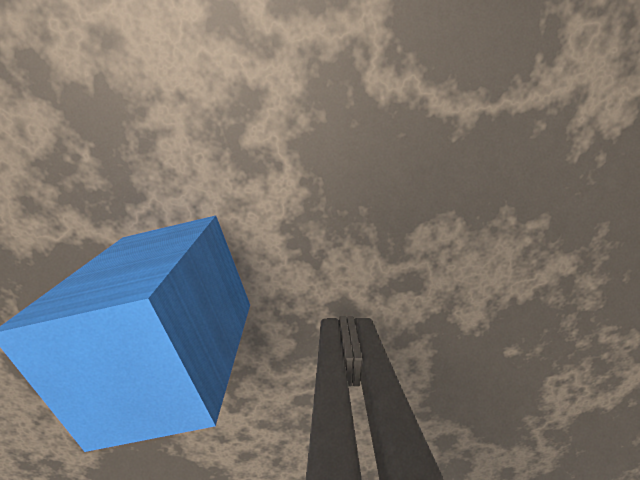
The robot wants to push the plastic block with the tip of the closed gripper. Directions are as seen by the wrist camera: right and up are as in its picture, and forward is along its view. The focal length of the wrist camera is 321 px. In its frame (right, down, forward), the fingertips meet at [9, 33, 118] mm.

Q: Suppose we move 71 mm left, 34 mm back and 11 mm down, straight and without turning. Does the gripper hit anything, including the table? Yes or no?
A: Yes

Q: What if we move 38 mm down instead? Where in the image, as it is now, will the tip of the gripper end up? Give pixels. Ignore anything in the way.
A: [345, 431]

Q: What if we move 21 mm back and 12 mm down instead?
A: [351, 388]

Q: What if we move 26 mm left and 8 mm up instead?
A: [275, 305]

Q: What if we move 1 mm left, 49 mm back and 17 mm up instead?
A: [358, 313]
